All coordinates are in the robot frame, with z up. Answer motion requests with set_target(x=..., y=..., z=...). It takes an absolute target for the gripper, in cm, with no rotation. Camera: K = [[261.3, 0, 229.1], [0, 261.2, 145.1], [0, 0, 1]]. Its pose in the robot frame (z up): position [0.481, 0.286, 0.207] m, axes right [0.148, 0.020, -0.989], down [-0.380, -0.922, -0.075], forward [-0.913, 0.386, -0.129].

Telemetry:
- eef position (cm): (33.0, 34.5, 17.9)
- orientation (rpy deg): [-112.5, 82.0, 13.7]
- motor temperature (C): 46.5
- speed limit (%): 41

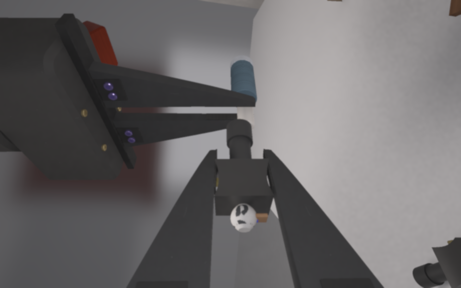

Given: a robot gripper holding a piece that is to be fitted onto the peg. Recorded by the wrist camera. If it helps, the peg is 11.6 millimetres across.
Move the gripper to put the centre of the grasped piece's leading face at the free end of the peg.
set_target(x=32.9, y=34.6, z=17.4)
